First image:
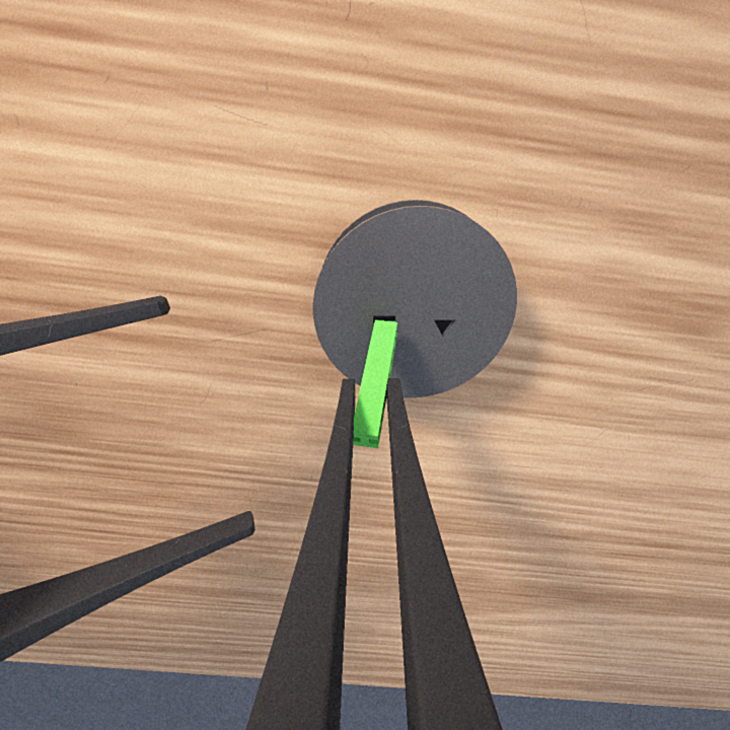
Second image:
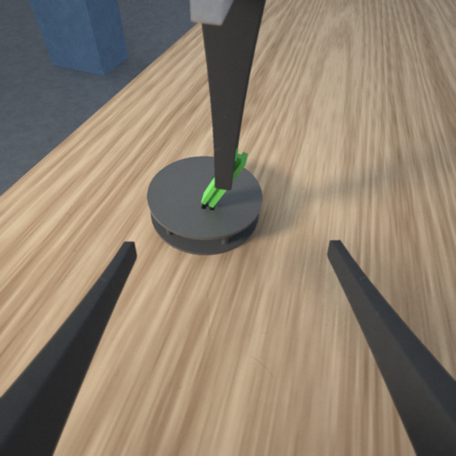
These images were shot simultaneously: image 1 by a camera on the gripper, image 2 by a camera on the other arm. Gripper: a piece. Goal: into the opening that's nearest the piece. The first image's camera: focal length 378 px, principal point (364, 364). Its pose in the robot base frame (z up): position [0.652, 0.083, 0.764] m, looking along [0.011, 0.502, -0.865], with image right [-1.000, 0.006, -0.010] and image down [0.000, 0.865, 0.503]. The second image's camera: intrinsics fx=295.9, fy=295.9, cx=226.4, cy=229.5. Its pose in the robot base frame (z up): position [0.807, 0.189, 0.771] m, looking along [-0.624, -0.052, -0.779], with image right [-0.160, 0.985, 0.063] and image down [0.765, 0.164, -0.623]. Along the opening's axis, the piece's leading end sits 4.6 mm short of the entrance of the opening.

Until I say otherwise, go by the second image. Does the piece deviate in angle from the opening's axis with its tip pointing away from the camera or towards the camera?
Away

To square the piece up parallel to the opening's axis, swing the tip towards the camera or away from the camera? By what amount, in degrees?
Towards, 14°

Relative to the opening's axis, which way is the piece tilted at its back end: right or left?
Right

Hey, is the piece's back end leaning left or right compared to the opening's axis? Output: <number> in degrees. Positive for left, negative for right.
-19

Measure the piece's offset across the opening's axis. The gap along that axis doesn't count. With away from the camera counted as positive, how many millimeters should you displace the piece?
-0.8 mm

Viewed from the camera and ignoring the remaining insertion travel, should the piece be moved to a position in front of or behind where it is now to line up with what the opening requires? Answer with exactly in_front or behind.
in_front
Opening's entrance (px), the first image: (384, 325)
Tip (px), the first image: (386, 329)
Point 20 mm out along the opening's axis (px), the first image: (385, 344)
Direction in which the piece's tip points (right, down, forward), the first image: [0.17, -0.77, 0.61]
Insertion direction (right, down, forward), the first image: [0.01, -0.50, 0.86]
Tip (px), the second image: (208, 200)
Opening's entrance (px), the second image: (208, 204)
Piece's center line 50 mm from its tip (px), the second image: (234, 164)
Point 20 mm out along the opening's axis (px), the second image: (209, 186)
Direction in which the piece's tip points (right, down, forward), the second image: [-0.39, 0.39, 0.84]
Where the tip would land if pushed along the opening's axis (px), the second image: (208, 204)
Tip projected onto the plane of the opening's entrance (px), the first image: (385, 324)
